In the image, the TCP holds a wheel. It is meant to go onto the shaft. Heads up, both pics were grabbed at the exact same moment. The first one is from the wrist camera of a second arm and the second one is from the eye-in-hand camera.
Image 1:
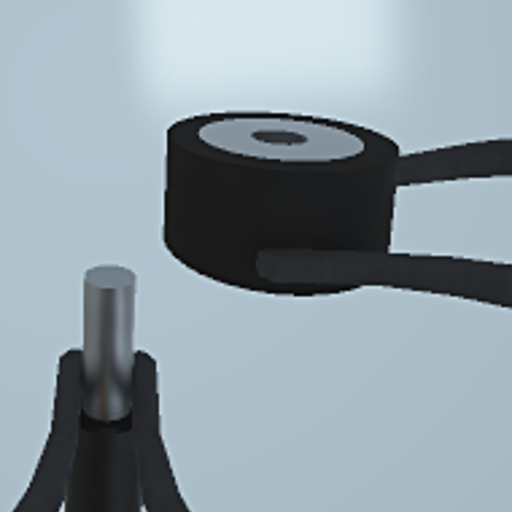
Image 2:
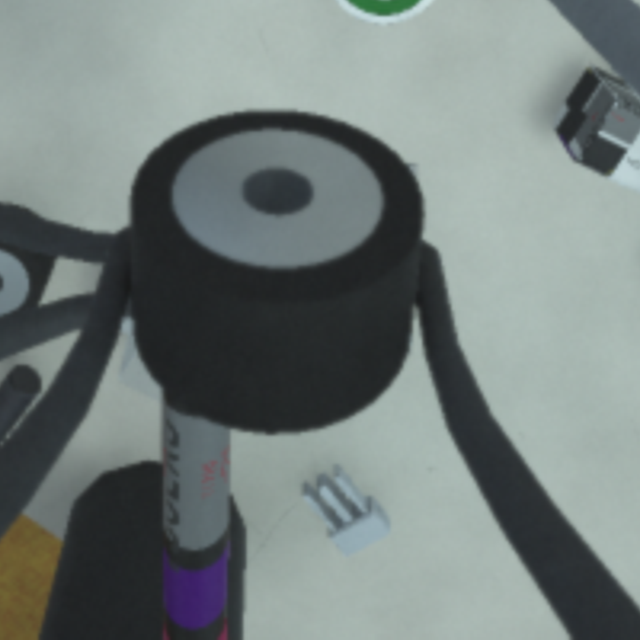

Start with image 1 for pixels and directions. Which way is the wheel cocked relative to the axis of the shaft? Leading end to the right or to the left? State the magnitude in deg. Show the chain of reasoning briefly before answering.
Leading end at (271, 246)
20 mm back along its center line: (279, 141)
If it were straight, that would be at (279, 141)
The difference has a component of 0.6 px to the left
At about 5.76 px/mm, that's 0.6 / 5.76 = 0.1 mm
Its tail end leans asin(0.1 / 20) = 0° that way
So: 0 degrees
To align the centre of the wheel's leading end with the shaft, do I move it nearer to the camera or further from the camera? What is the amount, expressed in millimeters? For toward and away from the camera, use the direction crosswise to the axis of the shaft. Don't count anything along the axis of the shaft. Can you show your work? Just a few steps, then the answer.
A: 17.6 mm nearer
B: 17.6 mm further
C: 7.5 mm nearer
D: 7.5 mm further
Image 1: leading end at (271, 246), shaft at (110, 276)
Image 2: leading end at (272, 311), shaft at (198, 178)
Let g be the gap along the axis, d the offset away from image 1's camera, and s the offset to the right in image 1
s ≈ 27.5 mm
In image 1 it looks 6.4 mm out along the axis: 0.9 g + 0.43 d - 0.05 s = 6.4
In image 2 it looks 10.7 mm across the axis (right is positive): 0.97 d - 0.23 s = 10.7
Solving: g = 0.3 mm, d = 17.6 mm
So: A
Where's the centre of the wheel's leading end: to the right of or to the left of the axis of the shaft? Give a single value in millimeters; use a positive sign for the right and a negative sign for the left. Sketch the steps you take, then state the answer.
Leading end at (271, 246), shaft at (110, 276)
Gap along the axis ≈ 0.2 mm
Pushed straight on, it lands at (271, 247)
Its miss has a component of 159.1 px to the right
Scale that way ≈ 5.79 px/mm
Offset = 159.1 / 5.79 = 27.5 mm
So: +27.5
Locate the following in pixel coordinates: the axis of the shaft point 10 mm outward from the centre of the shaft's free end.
(111, 219)
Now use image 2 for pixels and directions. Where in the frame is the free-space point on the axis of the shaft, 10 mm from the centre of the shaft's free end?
(199, 129)
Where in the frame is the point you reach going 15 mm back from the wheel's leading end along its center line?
(276, 225)
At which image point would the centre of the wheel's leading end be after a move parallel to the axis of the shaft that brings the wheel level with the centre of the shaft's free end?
(272, 313)
